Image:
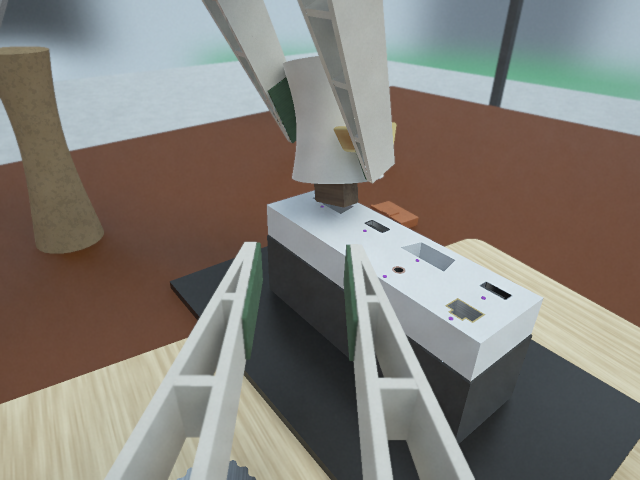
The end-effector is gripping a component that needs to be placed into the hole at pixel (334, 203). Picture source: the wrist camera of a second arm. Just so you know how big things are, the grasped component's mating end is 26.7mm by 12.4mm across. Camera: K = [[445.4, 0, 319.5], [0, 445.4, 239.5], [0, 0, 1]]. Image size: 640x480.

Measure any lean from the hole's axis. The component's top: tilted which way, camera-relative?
Away from the camera.
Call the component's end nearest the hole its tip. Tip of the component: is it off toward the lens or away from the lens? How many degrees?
Toward the lens, 13°
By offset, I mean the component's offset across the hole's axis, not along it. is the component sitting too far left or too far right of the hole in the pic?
too far right
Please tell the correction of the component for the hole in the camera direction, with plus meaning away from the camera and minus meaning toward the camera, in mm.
+14.3 mm
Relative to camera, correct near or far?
Far
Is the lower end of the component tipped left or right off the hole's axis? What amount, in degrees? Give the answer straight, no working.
6° right
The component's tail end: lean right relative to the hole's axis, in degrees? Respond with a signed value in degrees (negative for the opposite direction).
-6
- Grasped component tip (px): (337, 202)
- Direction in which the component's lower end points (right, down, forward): [0.07, 0.96, 0.29]
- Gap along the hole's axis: 0.71 cm
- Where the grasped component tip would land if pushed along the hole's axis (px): (337, 213)
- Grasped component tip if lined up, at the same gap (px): (334, 192)
